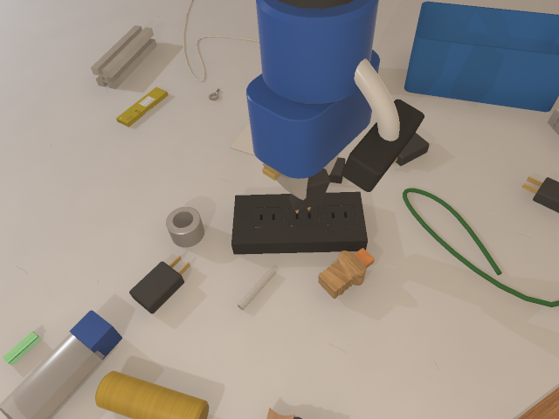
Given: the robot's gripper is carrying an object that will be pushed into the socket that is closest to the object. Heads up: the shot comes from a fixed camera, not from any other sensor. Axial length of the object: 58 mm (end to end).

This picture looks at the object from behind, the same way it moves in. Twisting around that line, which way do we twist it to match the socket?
Clockwise.
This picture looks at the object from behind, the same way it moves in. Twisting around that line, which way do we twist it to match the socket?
Clockwise.
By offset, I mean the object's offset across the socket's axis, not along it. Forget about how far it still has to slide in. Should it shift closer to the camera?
No
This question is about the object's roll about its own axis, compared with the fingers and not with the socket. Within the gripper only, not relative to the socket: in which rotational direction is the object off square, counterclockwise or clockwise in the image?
Clockwise
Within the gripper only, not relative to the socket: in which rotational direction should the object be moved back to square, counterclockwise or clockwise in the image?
Counterclockwise
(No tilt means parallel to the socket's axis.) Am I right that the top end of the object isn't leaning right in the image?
No
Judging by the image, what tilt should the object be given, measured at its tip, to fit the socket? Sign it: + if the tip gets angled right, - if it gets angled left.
11°
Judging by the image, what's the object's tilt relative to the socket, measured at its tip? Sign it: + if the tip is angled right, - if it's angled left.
-11°
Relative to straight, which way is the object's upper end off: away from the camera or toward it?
Its upper end is off toward the camera.
